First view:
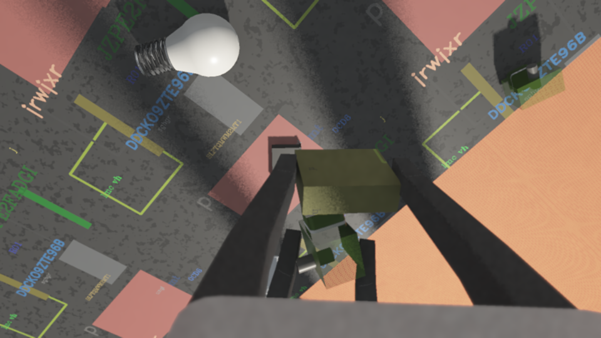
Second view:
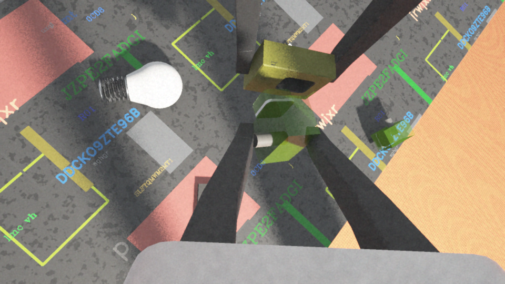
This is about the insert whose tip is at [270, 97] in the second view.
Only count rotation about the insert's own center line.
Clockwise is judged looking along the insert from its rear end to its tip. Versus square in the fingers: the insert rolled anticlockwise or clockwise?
clockwise
